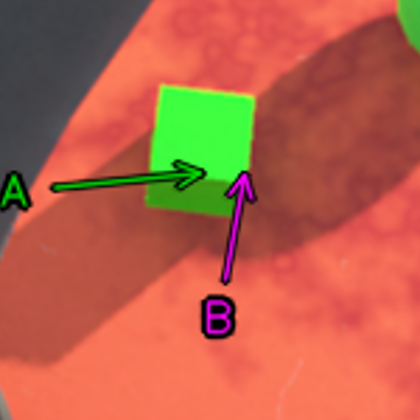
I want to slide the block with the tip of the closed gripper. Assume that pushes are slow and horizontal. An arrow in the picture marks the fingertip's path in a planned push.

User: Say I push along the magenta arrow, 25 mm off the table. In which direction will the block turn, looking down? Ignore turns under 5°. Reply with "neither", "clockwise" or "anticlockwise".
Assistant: anticlockwise
